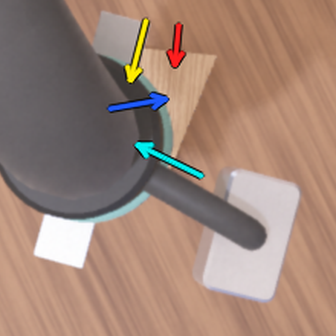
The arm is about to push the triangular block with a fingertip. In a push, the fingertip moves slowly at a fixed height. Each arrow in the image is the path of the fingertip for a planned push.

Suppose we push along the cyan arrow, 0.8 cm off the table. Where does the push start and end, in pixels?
From (200, 175) to (138, 145)

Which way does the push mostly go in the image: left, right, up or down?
left

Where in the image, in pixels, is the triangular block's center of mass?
(171, 98)

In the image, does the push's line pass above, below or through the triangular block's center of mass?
Below it

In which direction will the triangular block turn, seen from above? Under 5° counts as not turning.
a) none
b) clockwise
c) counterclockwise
b
